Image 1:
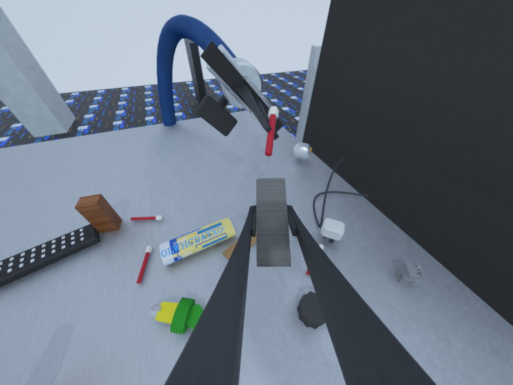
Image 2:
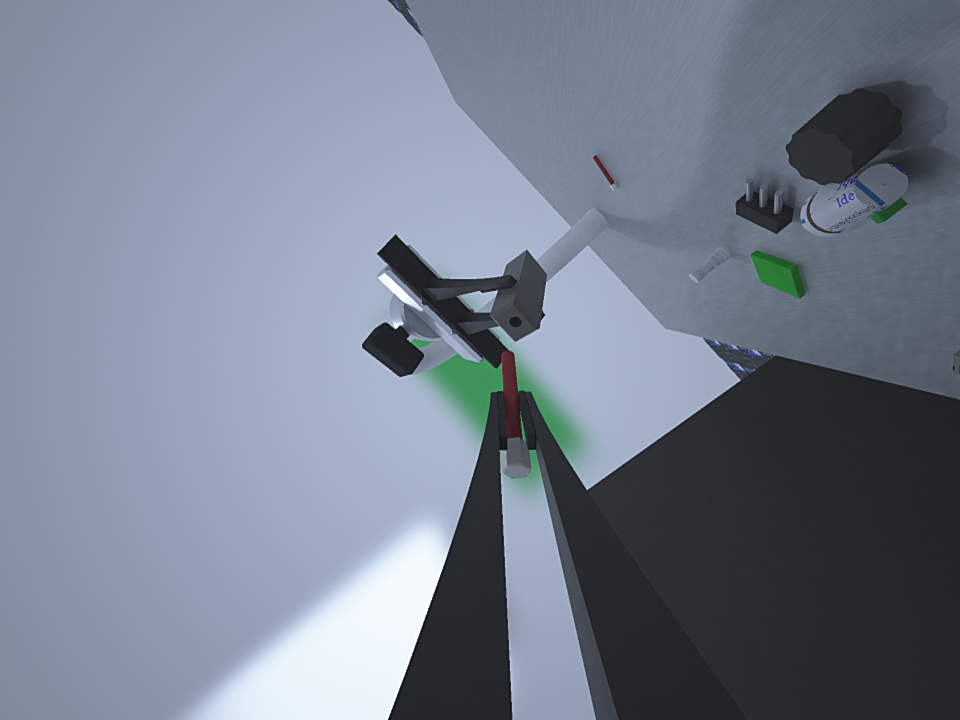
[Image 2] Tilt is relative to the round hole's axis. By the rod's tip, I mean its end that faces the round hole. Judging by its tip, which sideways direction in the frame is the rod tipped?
Left

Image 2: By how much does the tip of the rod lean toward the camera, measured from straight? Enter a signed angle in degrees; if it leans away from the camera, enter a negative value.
-2°

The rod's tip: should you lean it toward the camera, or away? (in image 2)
toward
